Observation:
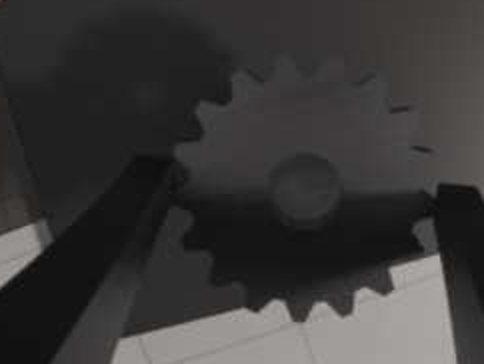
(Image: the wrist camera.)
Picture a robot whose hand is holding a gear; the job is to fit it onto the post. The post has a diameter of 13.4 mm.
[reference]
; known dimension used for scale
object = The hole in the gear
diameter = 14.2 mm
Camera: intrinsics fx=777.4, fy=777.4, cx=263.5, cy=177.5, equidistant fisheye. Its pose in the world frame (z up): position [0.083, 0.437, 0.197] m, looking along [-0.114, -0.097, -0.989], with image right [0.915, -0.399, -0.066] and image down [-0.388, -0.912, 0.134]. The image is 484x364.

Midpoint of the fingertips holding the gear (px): x=305, y=186
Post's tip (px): x=306, y=176
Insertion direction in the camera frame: [0.07, -0.13, 0.99]
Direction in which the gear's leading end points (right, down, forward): [0.07, -0.13, 0.99]

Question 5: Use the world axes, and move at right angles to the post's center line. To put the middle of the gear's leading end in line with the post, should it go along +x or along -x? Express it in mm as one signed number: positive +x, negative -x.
0
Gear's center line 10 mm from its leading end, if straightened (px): x=304, y=191
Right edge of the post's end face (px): x=338, y=176
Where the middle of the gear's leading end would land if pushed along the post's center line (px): x=306, y=177
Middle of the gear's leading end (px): x=305, y=183

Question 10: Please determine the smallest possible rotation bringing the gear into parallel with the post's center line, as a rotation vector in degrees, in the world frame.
[0, 0, 0]

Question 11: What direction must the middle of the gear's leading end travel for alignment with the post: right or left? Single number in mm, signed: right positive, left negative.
0
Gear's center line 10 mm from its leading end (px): x=304, y=191

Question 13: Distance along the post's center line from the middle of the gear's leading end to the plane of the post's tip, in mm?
Hard to tell from nearly end-on: roughly 0 to 13 mm. A side view would settle it.

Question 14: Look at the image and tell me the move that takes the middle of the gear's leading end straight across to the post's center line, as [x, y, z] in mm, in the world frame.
[0.1, 0.1, 0.0]
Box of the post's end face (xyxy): [274, 144, 338, 207]

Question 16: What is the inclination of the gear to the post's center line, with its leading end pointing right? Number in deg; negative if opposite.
0

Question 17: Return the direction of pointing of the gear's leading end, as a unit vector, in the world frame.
[0.00, 0.00, -1.00]
